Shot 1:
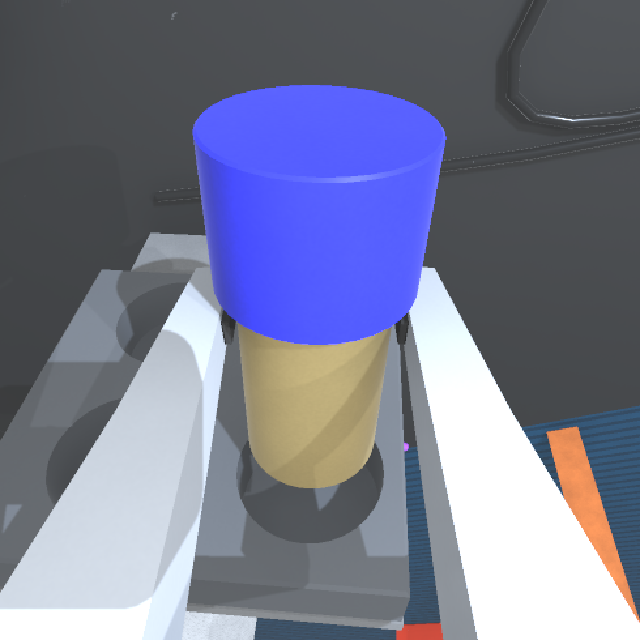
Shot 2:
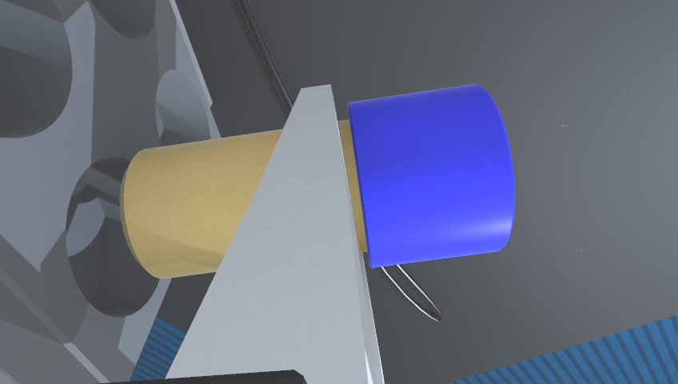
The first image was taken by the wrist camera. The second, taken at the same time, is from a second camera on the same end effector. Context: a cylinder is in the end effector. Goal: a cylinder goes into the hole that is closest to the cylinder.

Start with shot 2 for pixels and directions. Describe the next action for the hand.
Swing the cylinder's back end 2 degrees down in the image and 4 degrees towards the camera, pivoting on its leading end. Shift the cylinder 4 mm down in the image and 5 mm towards the camera. Then push it straight in.
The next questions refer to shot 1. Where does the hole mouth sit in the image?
[310, 468]
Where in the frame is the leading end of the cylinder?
[311, 436]
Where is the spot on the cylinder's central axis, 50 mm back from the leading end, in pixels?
[315, 274]
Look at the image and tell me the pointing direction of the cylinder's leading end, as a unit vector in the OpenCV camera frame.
[-0.03, 0.77, 0.63]
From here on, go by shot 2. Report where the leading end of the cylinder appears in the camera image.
[151, 214]
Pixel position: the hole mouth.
[124, 235]
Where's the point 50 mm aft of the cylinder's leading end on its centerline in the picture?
[360, 185]
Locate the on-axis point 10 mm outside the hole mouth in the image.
[166, 231]
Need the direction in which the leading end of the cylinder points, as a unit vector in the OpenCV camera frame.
[-0.99, 0.14, 0.04]
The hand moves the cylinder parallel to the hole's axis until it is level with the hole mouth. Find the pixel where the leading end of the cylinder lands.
[135, 216]
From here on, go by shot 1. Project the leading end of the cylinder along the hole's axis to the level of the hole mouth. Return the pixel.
[311, 445]
